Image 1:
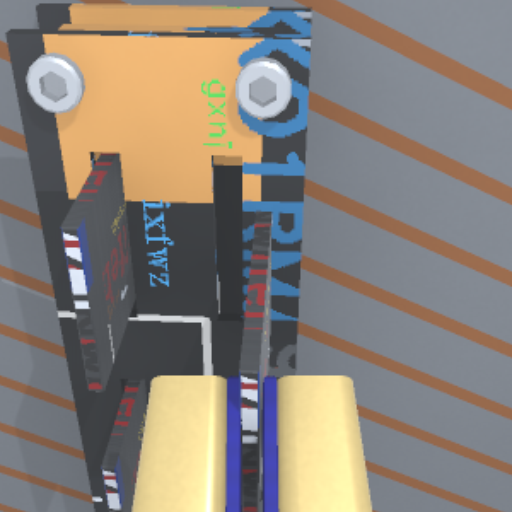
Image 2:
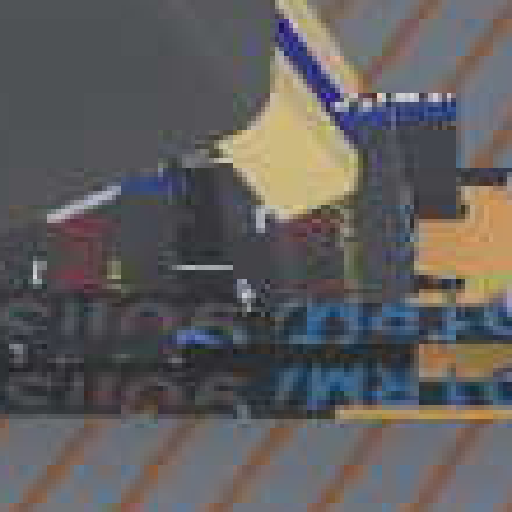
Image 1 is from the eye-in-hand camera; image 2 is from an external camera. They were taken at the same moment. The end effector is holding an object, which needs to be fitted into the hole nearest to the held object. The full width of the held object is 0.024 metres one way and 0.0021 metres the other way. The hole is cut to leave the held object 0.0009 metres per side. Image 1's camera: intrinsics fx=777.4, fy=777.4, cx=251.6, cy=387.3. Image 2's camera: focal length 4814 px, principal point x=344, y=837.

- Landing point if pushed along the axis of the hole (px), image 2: x=325, y=308
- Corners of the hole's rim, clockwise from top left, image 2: x=273, y=275, x=464, y=275, x=464, y=294, x=272, y=293
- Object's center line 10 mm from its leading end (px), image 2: x=317, y=242

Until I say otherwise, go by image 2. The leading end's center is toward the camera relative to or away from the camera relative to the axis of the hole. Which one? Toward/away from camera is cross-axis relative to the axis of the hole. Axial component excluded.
Toward

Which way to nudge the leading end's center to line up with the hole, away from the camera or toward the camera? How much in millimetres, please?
Away, 4.7 mm

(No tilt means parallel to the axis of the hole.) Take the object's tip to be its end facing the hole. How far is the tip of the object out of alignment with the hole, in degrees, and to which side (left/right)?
4 degrees, right

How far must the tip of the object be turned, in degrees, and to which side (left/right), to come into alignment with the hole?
4 degrees, left
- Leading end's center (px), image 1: x=263, y=284
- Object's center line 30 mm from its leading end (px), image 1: x=250, y=436
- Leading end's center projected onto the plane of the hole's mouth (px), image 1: x=264, y=280

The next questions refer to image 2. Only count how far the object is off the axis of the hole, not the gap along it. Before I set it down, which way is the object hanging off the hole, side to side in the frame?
Left

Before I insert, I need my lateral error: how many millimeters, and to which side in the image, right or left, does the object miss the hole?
5.9 mm, left

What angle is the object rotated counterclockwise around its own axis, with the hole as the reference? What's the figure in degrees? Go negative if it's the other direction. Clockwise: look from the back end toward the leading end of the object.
0
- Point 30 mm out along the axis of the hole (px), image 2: x=363, y=103
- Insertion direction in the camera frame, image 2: [0.03, 0.71, 0.70]
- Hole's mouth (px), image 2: x=368, y=284

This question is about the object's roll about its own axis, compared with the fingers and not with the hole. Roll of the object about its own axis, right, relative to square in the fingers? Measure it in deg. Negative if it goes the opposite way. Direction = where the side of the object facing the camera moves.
0
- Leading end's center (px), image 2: x=325, y=301
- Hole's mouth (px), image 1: x=228, y=244
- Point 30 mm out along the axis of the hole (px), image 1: x=204, y=376

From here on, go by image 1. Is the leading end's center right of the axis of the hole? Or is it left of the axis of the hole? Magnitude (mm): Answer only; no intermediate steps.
Right, 5.7 mm

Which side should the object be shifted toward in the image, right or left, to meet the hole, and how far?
Left, 5.7 mm

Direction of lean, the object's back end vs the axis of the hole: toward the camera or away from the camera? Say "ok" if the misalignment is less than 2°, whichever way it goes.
Away
